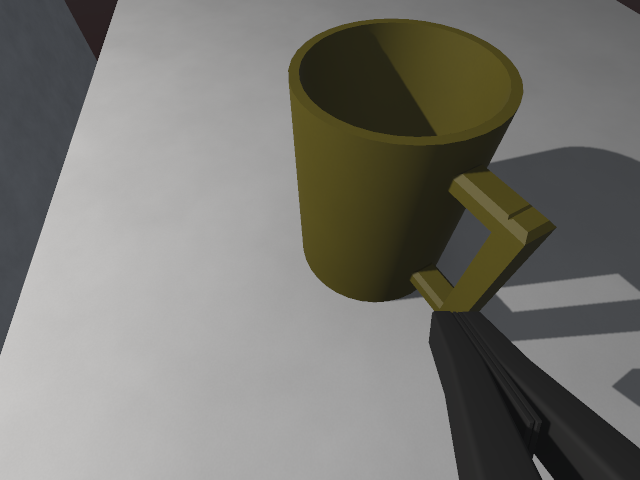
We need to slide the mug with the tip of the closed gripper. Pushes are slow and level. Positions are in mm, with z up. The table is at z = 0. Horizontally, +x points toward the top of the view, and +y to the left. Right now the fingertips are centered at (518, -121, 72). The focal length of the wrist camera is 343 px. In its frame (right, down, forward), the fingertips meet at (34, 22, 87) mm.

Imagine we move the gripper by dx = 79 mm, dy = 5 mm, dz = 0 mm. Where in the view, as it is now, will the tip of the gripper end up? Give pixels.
(394, 130)

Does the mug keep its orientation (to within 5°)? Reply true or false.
true

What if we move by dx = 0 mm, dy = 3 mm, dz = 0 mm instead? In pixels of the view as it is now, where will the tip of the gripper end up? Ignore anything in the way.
(444, 328)

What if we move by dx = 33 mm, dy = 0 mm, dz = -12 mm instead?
(421, 247)
